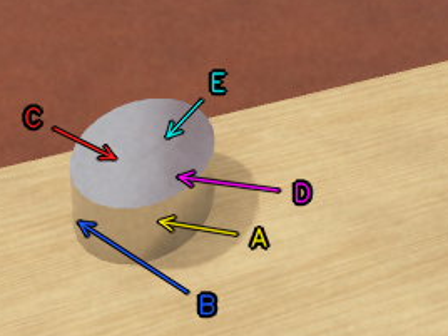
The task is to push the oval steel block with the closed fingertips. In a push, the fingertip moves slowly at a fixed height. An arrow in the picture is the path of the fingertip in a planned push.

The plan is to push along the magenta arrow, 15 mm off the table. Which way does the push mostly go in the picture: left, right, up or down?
left

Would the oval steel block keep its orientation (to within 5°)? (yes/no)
yes
